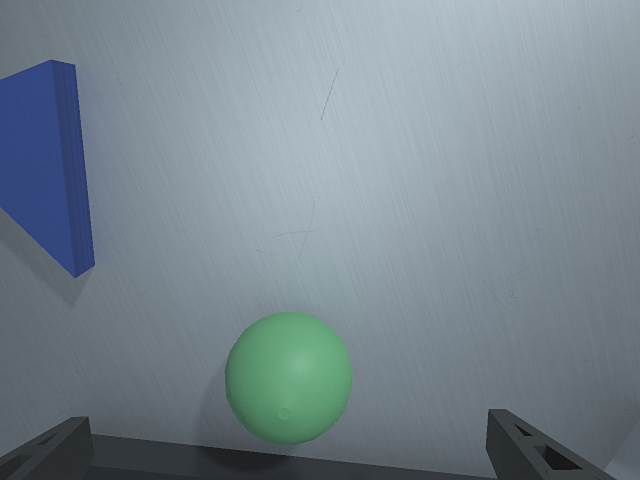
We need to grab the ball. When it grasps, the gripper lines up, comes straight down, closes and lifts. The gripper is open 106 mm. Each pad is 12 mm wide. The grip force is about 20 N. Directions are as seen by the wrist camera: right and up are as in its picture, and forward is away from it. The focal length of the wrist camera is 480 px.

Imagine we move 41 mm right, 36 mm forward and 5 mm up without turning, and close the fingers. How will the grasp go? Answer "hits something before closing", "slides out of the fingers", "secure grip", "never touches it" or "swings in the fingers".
hits something before closing

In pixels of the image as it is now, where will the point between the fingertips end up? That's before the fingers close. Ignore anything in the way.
(415, 377)

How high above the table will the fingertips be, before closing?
27 mm

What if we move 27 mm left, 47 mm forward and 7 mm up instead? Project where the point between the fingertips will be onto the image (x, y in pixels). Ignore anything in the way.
(222, 362)

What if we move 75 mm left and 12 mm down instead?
(7, 476)

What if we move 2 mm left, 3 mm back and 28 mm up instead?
(279, 329)

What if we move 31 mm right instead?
(404, 432)
